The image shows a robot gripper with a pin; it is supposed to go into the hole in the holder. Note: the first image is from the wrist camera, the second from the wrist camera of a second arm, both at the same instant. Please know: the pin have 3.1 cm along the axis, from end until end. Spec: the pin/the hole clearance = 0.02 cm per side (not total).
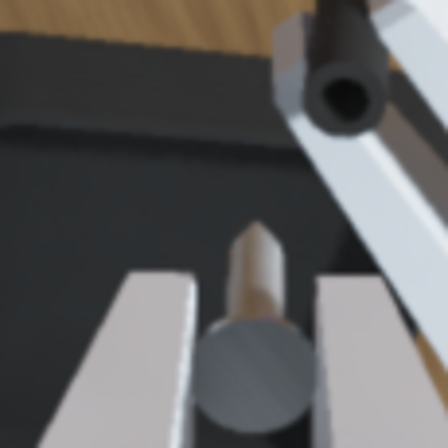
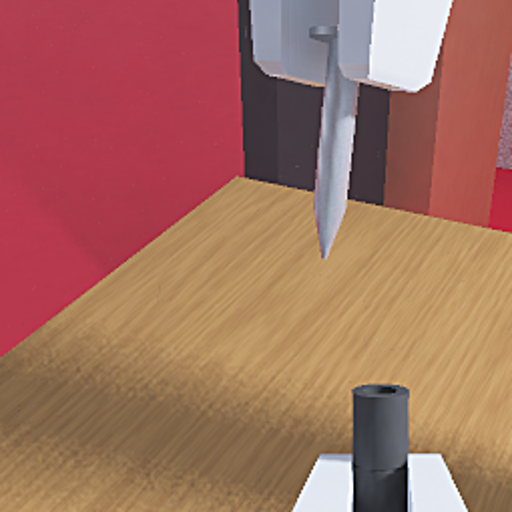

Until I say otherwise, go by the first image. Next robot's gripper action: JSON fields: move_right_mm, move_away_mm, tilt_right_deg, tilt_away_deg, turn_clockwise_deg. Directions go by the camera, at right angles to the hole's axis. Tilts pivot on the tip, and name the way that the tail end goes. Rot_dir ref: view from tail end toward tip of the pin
{"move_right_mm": 7.1, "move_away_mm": -4.9, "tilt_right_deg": -4, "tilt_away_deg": 6, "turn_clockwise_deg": 0}
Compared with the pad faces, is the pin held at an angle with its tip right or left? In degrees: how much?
0°
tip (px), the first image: (256, 224)
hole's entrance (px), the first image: (344, 101)
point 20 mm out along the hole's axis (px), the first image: (335, 191)
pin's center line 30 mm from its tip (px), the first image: (253, 371)
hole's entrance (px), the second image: (380, 390)
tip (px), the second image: (324, 258)
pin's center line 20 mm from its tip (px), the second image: (338, 116)
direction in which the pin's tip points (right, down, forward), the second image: [-0.12, 0.95, 0.30]
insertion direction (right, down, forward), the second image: [0.00, 0.94, 0.33]
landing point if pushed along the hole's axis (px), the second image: (326, 388)
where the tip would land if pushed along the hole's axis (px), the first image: (271, 133)
